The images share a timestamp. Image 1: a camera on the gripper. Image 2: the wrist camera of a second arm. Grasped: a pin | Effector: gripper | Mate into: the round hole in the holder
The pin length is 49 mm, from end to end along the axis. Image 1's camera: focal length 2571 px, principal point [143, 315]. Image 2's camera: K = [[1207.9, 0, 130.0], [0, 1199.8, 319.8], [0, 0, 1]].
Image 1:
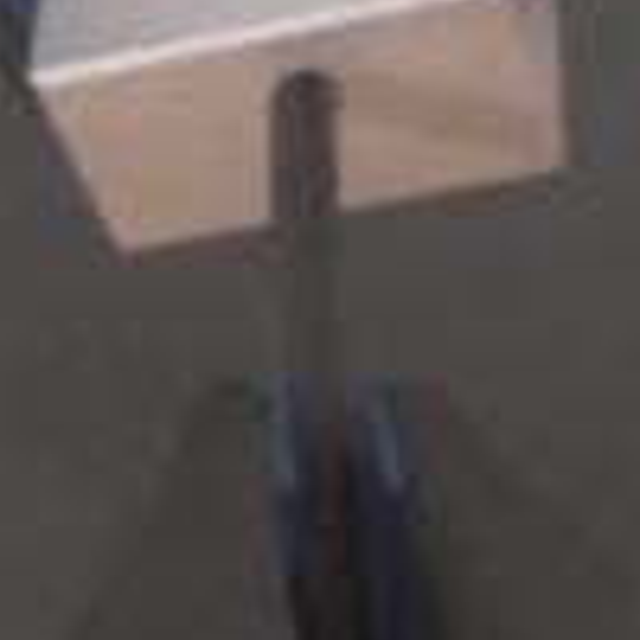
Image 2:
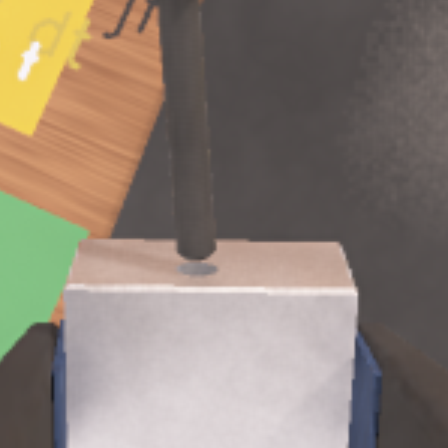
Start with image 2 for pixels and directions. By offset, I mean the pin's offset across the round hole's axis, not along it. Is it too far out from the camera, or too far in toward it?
Too far in toward the camera, 2 mm.
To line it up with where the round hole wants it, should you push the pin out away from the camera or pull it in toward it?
Push out
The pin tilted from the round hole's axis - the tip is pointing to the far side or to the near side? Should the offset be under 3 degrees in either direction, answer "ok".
far side
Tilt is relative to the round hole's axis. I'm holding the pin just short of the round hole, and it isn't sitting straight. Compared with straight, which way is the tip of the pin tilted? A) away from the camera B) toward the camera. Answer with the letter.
A
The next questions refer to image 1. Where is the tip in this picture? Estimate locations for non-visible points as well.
[300, 100]
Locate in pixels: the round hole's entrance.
[308, 96]
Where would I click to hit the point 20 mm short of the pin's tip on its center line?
[310, 331]
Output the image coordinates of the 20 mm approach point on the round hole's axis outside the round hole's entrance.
[297, 345]
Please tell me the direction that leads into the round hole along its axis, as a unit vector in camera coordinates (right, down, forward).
[0.07, -0.75, 0.66]
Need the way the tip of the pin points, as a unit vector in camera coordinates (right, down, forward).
[0.02, -0.69, 0.73]
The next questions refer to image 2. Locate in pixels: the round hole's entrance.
[196, 269]
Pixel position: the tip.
[196, 256]
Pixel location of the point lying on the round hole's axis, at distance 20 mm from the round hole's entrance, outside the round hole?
[200, 77]
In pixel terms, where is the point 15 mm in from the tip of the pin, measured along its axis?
[186, 114]
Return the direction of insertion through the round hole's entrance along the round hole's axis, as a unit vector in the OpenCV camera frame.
[0.00, 0.93, 0.36]
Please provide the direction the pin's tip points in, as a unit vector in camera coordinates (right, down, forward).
[0.09, 0.90, 0.42]
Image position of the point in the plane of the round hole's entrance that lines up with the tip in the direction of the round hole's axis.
[196, 273]
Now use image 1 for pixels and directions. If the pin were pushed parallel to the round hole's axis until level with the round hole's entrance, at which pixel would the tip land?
[301, 78]
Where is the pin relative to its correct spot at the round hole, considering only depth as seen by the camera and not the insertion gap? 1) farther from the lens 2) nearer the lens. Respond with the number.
2
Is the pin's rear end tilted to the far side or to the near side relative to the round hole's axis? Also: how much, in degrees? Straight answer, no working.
5 degrees to the near side
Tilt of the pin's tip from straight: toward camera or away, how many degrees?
Away, 5°
